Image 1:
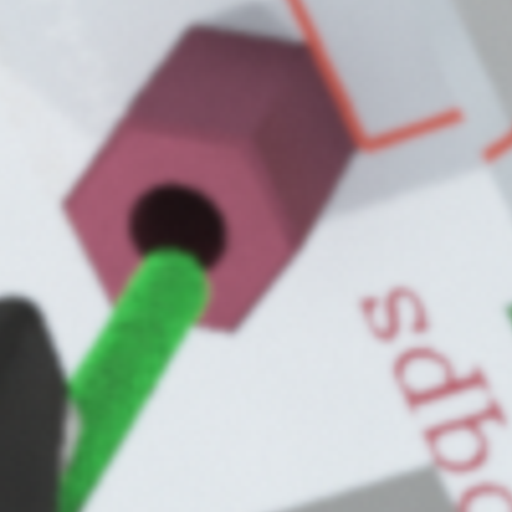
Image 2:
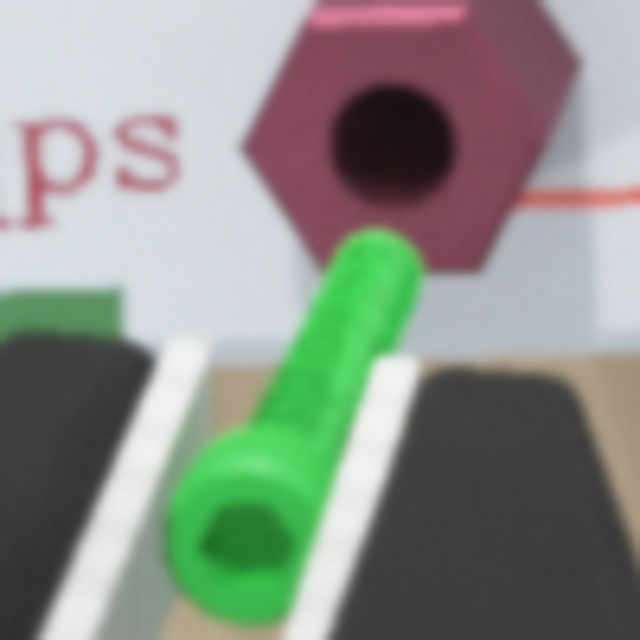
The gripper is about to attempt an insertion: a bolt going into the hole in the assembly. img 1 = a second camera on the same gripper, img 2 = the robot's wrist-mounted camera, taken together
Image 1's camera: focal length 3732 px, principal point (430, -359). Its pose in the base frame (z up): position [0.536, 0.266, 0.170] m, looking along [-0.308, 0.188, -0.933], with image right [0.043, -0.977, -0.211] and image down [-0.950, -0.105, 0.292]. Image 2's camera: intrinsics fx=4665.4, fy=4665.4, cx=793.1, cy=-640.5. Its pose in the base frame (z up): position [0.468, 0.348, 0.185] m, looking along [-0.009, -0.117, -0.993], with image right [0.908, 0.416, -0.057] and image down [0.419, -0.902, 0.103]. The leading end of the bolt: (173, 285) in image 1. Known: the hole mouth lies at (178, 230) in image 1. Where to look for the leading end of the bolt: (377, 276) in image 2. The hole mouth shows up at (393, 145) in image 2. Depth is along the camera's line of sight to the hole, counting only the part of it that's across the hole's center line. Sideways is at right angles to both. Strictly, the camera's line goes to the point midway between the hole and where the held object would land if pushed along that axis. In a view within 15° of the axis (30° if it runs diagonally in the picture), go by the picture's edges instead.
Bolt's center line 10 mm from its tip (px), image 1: (97, 409)
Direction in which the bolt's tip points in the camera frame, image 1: [0.21, -0.29, 0.93]
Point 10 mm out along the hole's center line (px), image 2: (346, 233)
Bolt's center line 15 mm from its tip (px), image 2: (300, 435)
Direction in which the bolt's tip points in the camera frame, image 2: [0.06, -0.10, 0.99]
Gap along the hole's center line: 7.1 mm
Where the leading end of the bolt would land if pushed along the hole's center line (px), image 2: (409, 211)
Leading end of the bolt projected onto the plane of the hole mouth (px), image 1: (221, 205)
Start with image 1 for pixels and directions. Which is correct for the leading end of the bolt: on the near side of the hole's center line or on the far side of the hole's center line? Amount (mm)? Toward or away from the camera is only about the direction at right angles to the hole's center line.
2.1 mm to the near side
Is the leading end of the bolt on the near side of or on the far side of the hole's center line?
Near side
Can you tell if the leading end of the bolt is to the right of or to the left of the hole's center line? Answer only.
Right
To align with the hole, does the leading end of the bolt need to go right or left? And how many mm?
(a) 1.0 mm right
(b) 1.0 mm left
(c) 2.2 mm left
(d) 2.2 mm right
b
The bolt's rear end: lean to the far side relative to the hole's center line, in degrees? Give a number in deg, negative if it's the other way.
0
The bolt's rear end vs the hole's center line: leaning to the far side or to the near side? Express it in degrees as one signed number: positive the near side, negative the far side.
0
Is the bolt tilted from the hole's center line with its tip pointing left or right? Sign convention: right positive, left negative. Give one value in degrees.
0
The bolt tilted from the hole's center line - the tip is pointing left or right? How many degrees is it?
0°
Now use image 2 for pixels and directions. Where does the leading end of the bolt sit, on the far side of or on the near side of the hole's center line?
Far side
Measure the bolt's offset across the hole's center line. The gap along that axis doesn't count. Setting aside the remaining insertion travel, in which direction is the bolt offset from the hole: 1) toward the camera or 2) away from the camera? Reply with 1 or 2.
2
